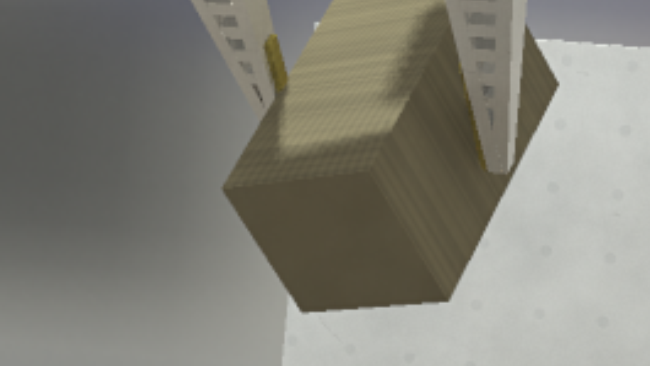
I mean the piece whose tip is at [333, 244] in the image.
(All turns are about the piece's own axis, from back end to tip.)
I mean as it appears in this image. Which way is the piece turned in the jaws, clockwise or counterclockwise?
Counterclockwise

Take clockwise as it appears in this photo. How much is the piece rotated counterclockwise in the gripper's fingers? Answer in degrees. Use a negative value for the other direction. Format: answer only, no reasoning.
16.5

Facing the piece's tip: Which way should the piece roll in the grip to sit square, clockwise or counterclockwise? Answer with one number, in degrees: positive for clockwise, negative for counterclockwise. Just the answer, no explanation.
16.5

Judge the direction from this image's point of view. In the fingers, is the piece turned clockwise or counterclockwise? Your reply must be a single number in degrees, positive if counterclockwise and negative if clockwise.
16.5
